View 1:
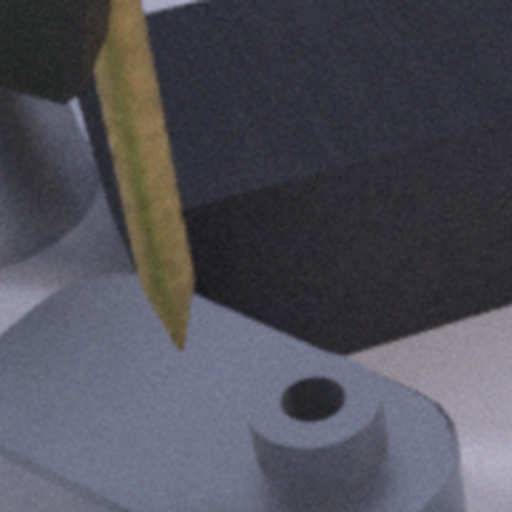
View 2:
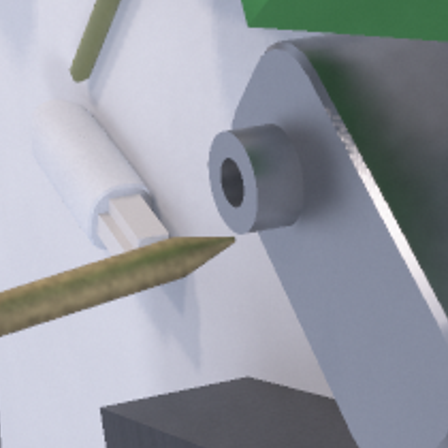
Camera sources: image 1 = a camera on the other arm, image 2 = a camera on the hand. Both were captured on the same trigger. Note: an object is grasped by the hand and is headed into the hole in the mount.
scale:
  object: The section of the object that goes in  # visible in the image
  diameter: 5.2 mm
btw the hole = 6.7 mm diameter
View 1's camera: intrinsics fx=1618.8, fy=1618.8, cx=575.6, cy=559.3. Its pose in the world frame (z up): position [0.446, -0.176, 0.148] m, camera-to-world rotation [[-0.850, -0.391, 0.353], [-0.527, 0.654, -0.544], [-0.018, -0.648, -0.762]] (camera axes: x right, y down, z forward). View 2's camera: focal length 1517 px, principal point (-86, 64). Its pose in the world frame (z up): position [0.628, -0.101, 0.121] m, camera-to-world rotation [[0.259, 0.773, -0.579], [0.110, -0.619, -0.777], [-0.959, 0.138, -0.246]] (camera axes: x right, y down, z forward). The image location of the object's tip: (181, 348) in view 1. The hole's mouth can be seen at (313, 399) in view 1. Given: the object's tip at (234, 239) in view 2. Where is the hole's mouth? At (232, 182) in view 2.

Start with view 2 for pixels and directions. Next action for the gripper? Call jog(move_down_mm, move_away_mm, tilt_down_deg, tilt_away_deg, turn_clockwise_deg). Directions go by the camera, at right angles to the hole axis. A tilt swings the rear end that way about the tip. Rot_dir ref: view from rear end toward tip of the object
jog(-7.2, 10.3, -7, -5, 0)
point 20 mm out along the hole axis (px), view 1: (282, 243)
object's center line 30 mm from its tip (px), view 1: (122, 62)
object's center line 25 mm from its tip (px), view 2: (48, 298)
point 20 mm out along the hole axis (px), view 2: (92, 206)
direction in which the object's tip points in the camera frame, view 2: [0.95, -0.27, 0.18]
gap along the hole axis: 6.1 mm
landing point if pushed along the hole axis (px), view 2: (278, 231)
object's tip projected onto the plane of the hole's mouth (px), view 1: (193, 392)
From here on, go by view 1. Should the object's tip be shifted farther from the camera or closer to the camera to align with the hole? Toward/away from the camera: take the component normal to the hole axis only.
closer
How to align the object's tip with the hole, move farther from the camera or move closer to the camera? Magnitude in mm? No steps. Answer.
closer, 4.7 mm
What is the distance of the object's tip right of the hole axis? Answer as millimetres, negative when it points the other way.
-11.7
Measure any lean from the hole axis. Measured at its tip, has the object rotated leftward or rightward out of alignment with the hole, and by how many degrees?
Leftward, 2.8°
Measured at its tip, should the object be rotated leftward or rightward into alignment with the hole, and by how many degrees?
Rightward, 2.8°
